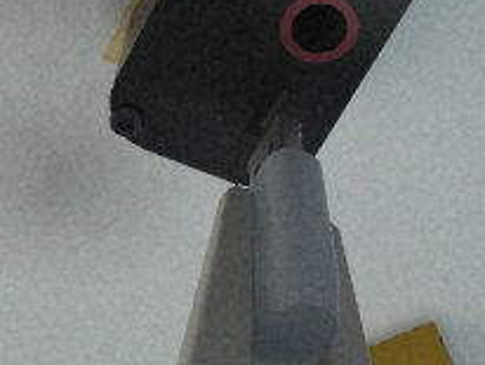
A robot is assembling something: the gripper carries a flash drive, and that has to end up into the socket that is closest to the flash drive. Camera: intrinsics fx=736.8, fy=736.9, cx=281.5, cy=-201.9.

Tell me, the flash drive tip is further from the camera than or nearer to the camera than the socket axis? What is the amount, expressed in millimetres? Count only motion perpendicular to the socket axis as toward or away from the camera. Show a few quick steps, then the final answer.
Leading end at x=273, y=141, socket at x=270, y=110
Gap along the axis ≈ 8.3 mm
Pushed straight in, it lands at x=271, y=110
Its miss has a component of 0.5 px nearer to the camera
Scale that way ≈ 4.36 px/mm
Offset = 0.5 / 4.36 = 0.1 mm
=> nearer, 0.1 mm
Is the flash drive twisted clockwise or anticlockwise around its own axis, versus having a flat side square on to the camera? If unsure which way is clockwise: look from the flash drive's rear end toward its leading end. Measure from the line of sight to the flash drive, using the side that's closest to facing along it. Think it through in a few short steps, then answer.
Across its leading end, its midline runs from x=262, y=136 to x=284, y=145
Square to the camera, that would run from x=261, y=142 to x=286, y=139
So it's rolled about 31° clockwise
=> clockwise
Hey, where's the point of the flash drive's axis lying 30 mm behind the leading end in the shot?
x=284, y=289
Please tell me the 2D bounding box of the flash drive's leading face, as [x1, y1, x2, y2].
[248, 111, 299, 170]
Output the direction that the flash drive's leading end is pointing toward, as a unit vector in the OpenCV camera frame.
[-0.06, -0.27, 0.96]
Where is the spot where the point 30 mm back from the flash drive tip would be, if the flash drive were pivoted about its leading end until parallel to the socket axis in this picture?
x=283, y=290
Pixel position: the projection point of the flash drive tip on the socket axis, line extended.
x=272, y=141
